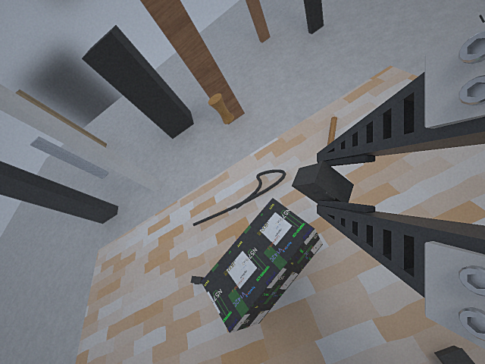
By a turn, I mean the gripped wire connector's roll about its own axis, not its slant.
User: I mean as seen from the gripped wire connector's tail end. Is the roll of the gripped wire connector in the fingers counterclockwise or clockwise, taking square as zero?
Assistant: Clockwise

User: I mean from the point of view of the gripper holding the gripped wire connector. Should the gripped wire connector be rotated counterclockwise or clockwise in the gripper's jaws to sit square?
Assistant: Counterclockwise

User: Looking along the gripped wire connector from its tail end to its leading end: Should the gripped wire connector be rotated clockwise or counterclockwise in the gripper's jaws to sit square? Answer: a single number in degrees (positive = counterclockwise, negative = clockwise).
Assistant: 31
